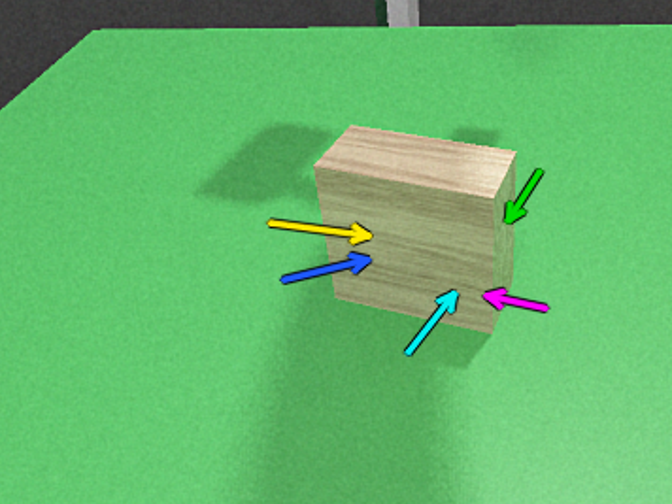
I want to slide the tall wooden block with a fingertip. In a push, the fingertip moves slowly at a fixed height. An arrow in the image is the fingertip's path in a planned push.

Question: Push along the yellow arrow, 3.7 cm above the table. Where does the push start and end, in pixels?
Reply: From (270, 222) to (368, 235)

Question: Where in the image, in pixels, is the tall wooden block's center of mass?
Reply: (421, 228)

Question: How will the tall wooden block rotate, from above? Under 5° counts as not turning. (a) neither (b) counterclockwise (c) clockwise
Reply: b
